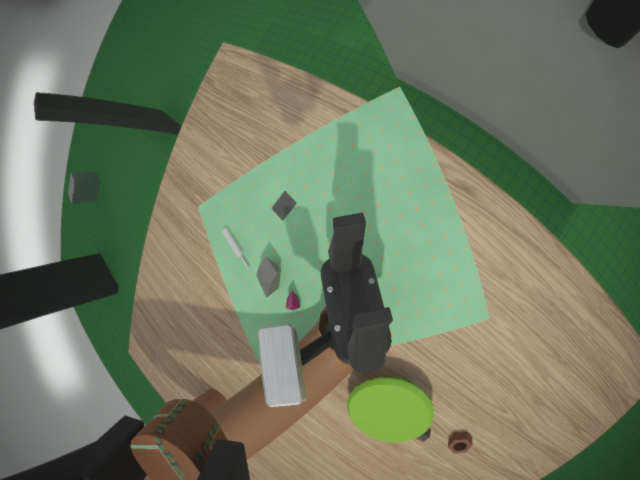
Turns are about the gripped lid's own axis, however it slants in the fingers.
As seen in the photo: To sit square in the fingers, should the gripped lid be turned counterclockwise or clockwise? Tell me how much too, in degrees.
Clockwise, 19.7°
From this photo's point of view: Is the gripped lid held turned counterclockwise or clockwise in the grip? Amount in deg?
Counterclockwise, 19.7°
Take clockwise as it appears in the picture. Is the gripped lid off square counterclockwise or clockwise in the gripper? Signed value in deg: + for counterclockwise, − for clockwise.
19.7
